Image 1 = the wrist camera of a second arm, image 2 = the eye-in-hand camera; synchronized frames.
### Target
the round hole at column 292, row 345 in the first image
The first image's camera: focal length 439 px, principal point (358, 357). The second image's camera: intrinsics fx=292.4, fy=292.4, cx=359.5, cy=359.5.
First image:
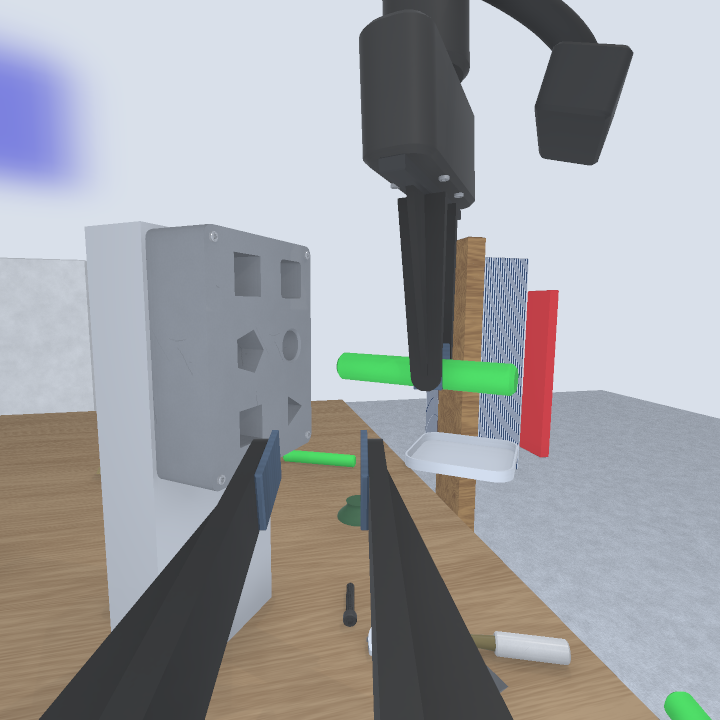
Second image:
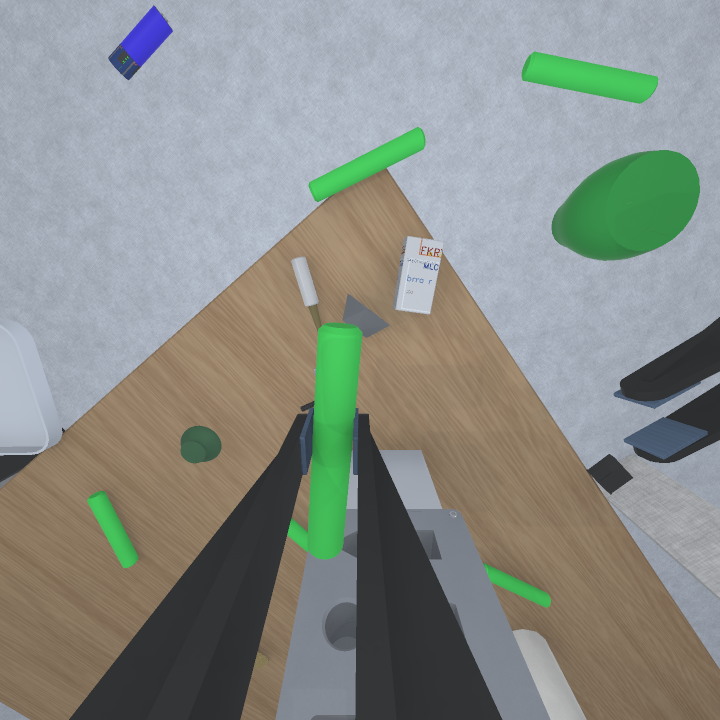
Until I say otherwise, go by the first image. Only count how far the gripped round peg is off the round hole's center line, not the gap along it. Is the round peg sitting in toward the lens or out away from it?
out
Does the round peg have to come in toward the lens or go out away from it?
in
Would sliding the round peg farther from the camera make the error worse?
Yes
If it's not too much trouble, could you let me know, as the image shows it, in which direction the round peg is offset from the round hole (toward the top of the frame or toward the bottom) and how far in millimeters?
Toward the bottom of the frame, 9.9 mm
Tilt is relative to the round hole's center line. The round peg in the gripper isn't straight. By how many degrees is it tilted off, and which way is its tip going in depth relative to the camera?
5°, tip away from the camera
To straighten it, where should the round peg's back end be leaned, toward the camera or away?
It should be leaned away from the camera.
